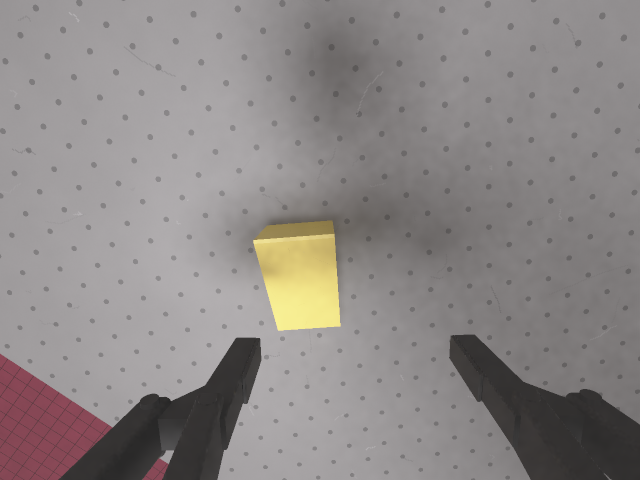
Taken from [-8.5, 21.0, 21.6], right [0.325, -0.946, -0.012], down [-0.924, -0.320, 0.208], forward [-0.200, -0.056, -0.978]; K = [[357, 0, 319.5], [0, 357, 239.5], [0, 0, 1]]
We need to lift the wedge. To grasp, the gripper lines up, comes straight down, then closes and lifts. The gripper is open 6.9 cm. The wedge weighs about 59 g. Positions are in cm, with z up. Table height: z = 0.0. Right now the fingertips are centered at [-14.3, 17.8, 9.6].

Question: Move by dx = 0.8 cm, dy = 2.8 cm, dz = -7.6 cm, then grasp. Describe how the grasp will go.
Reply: It's held firmly, and lifts cleanly.
